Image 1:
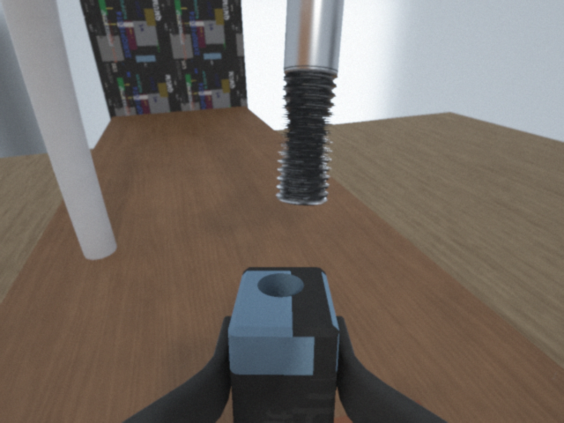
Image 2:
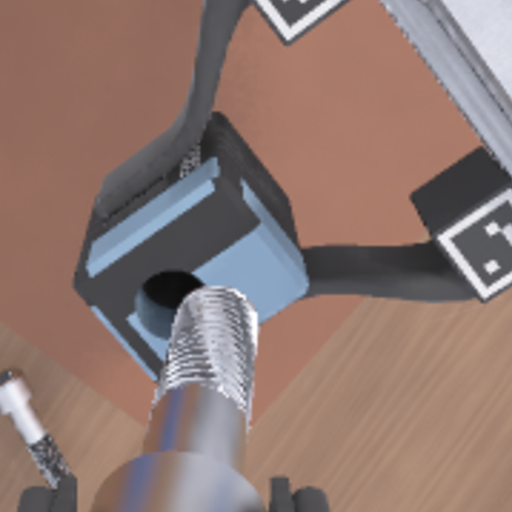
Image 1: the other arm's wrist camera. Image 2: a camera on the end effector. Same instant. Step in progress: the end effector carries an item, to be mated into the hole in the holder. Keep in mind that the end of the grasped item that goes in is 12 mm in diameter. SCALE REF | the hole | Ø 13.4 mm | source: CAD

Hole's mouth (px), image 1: [280, 284]
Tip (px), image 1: [301, 200]
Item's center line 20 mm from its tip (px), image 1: [308, 109]
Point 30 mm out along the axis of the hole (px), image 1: [280, 183]
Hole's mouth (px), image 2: [174, 305]
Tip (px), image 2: [217, 321]
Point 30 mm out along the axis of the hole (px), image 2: [169, 397]
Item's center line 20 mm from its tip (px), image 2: [204, 394]
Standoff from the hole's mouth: 28.8 mm
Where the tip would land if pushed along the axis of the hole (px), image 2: [215, 243]
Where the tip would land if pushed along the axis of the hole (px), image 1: [299, 310]
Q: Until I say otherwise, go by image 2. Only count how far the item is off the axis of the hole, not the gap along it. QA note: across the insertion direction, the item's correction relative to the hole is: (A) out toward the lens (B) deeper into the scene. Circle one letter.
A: B
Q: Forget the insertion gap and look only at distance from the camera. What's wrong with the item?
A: Too close to the camera.
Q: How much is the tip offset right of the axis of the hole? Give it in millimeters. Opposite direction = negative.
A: 6.8
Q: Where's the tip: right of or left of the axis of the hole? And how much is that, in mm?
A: 6.8 mm right
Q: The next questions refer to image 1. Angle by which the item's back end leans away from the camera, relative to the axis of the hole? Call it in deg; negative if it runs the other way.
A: 5
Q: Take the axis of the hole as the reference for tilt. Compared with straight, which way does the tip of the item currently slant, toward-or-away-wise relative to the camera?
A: Toward the camera
